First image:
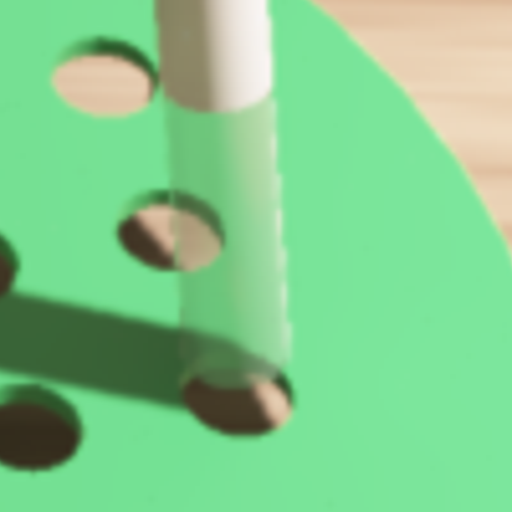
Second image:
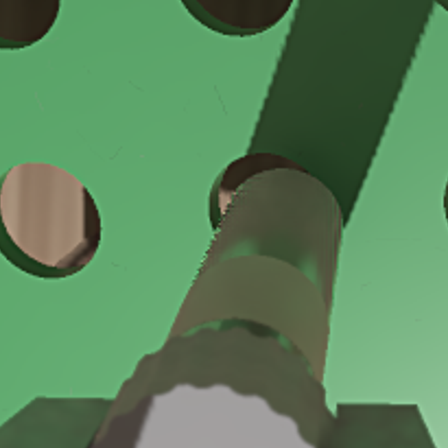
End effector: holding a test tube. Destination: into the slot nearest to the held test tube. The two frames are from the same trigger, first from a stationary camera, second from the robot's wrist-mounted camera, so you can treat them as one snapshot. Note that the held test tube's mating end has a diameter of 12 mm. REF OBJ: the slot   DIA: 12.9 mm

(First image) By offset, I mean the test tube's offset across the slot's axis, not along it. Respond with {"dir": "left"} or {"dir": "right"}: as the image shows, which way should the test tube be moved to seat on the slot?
{"dir": "right"}
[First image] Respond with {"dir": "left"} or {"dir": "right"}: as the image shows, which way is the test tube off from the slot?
{"dir": "left"}
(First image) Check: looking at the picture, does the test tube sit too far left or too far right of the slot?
Too far left
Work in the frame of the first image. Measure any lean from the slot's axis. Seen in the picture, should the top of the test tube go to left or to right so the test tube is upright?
right
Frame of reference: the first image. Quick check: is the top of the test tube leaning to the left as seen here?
Yes.
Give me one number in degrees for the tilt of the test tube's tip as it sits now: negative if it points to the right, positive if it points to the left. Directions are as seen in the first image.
-12°
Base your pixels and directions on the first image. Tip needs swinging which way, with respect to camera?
Away from the camera.
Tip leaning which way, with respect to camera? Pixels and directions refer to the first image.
Toward the camera.
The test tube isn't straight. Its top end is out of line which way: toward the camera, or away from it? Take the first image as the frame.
away
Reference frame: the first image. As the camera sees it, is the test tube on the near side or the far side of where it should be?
the far side
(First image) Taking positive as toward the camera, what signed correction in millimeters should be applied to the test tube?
+2 mm
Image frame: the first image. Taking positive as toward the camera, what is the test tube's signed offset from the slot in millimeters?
-2 mm
